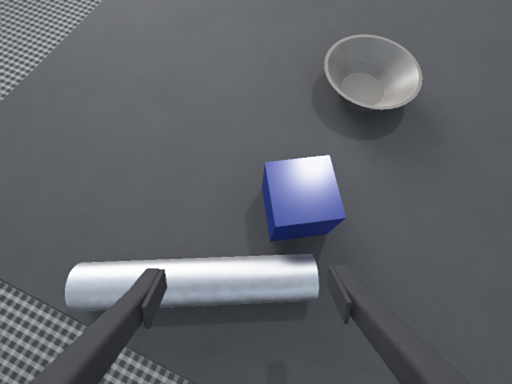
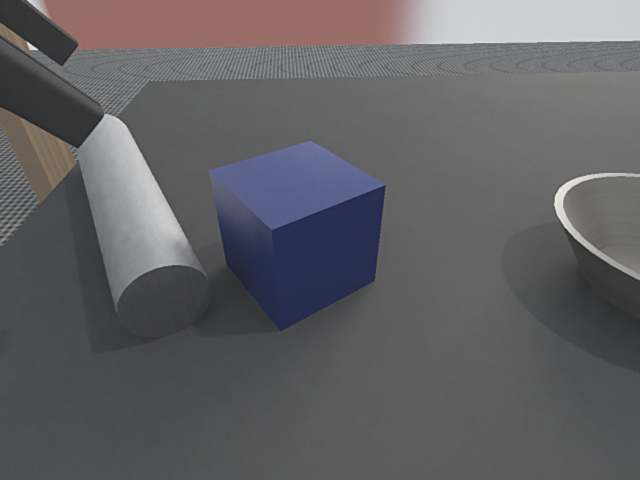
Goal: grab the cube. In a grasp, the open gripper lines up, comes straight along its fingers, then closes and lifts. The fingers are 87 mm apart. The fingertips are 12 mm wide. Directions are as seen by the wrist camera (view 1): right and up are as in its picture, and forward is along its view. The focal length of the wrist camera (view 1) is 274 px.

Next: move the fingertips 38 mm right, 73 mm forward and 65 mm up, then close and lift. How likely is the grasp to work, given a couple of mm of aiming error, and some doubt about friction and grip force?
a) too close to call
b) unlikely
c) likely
c

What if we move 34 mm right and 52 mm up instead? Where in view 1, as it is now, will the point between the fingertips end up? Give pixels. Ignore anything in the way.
[311, 180]

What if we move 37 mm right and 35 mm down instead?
[315, 341]

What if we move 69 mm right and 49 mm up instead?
[375, 185]

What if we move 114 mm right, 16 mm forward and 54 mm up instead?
[438, 178]

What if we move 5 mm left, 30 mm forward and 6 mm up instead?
[241, 252]

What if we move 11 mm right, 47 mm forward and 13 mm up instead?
[265, 238]

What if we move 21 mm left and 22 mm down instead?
[208, 317]
